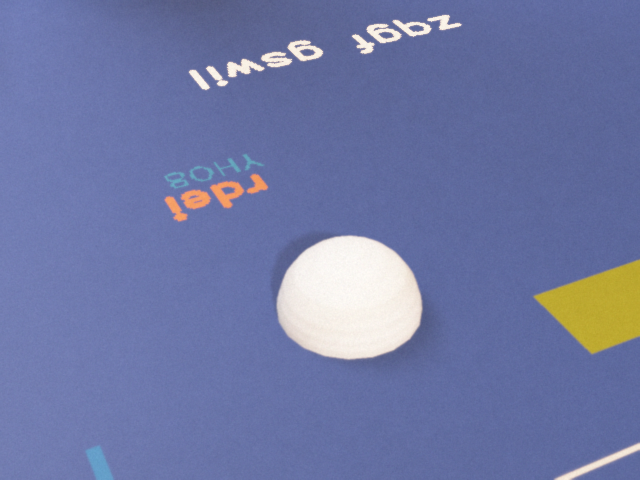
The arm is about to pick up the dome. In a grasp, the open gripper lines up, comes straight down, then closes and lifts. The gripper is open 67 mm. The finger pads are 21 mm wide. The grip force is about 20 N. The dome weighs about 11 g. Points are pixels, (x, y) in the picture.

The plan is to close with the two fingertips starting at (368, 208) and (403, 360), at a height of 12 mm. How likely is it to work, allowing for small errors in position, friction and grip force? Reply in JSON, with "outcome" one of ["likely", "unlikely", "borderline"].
{"outcome": "borderline"}
